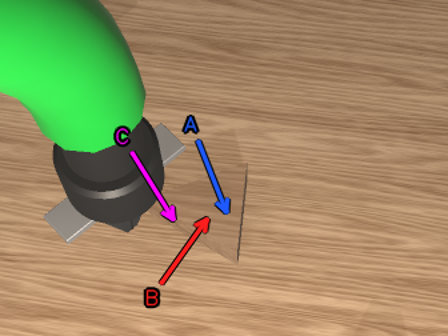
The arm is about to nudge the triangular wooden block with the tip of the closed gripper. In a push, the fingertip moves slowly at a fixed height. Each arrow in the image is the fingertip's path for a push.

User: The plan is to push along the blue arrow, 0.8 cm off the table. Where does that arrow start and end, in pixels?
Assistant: From (198, 141) to (226, 211)

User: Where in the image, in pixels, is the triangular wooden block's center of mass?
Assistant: (210, 210)

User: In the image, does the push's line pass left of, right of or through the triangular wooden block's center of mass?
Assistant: Right of it

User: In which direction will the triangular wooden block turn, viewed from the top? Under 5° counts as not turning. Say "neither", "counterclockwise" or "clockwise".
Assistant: clockwise
